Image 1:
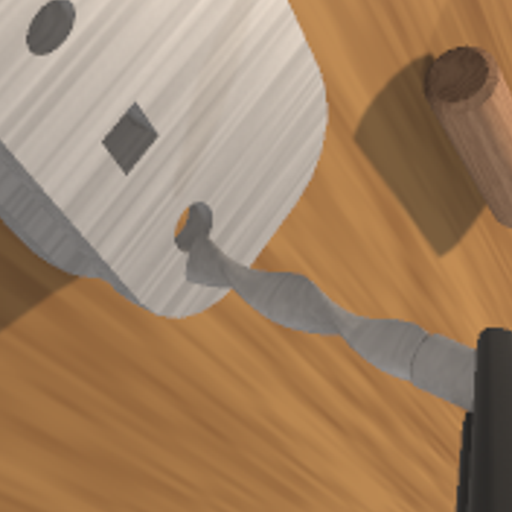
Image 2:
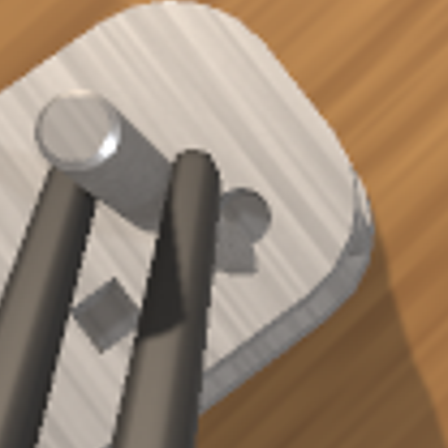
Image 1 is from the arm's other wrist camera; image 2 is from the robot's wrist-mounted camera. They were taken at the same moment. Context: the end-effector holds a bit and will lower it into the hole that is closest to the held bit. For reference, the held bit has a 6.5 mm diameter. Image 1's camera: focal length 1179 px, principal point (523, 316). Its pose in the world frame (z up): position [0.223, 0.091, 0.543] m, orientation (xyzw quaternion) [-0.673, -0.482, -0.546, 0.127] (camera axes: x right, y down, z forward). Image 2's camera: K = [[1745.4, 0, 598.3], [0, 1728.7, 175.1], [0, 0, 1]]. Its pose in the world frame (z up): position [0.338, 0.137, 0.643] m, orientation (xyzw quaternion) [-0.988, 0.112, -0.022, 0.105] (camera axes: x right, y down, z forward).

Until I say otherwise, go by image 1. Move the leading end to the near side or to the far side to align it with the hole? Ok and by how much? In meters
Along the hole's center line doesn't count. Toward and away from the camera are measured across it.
far side, 0.0050 m
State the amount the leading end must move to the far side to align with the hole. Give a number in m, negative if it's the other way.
0.0050
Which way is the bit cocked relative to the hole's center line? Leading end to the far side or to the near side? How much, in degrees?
0 degrees
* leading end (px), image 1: (195, 257)
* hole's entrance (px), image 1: (194, 227)
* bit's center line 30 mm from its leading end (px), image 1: (394, 345)
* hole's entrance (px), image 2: (240, 217)
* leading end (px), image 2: (229, 260)
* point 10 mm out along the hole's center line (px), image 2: (223, 200)
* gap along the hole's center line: 0.0059 m
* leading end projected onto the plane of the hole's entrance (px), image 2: (239, 269)
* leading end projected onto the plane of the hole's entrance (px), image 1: (159, 241)
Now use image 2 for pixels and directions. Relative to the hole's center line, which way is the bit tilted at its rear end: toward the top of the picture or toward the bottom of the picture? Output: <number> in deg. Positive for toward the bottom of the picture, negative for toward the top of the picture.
0
